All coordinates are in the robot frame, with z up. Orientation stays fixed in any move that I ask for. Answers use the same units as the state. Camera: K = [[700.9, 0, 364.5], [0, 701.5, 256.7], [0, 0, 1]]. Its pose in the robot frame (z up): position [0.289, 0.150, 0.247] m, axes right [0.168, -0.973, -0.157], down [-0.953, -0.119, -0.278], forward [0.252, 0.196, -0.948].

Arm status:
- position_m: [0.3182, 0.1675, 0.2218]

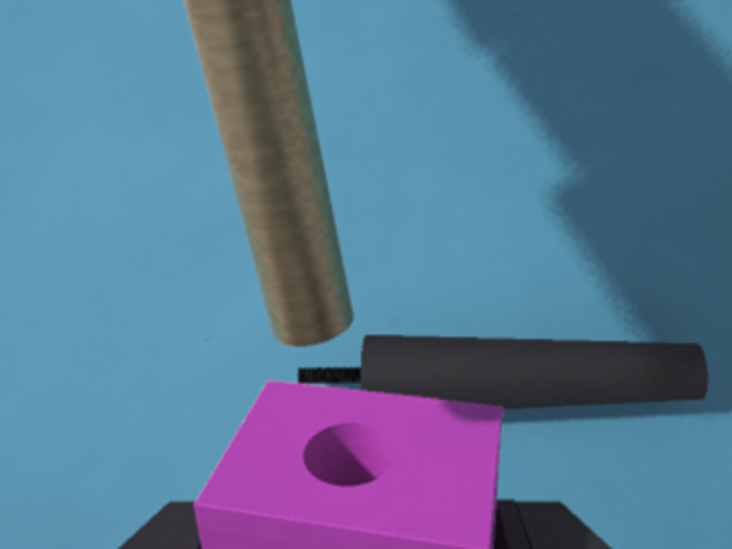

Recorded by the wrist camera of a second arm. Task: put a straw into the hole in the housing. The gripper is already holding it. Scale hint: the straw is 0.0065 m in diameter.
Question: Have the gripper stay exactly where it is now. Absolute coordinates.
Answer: [0.3182, 0.1675, 0.2218]
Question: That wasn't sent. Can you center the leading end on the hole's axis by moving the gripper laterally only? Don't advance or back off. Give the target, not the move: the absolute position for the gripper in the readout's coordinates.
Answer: [0.3196, 0.1657, 0.2203]
